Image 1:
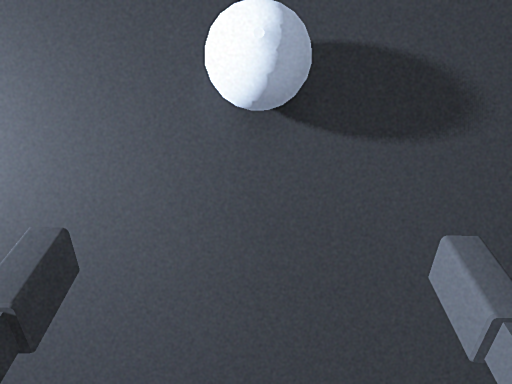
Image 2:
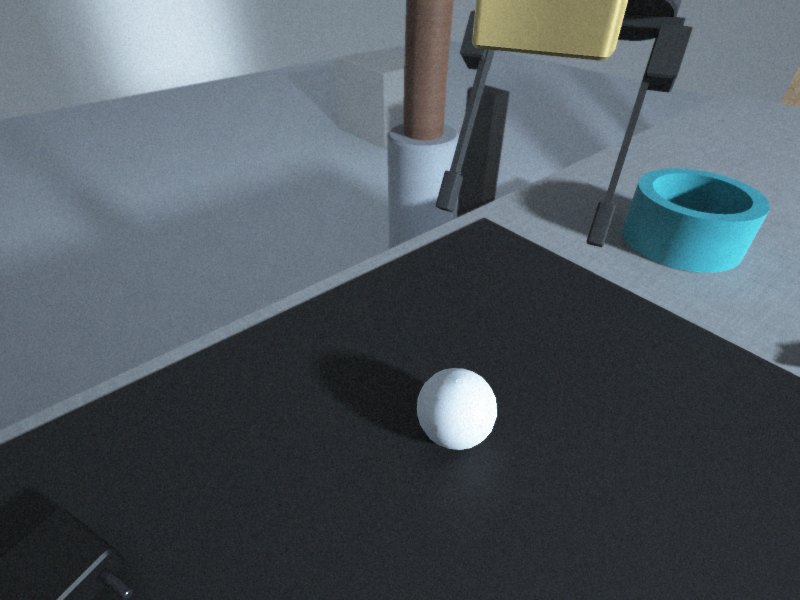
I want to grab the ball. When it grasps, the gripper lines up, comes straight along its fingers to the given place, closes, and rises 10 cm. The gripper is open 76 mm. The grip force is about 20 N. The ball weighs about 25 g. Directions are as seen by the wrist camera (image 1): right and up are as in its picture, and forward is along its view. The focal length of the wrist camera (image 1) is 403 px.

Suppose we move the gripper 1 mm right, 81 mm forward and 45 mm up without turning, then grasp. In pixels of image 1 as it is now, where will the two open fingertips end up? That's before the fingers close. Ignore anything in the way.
(166, 113) and (349, 117)

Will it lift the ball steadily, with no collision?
No.

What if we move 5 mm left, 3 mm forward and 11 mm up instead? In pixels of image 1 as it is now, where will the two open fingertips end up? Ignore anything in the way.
(60, 198) and (406, 205)

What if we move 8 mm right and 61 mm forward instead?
(172, 225) and (382, 230)

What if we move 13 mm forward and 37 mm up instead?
(98, 91) and (410, 97)

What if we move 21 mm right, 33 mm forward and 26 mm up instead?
(196, 146) and (455, 152)

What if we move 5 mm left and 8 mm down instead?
(52, 286) and (410, 293)
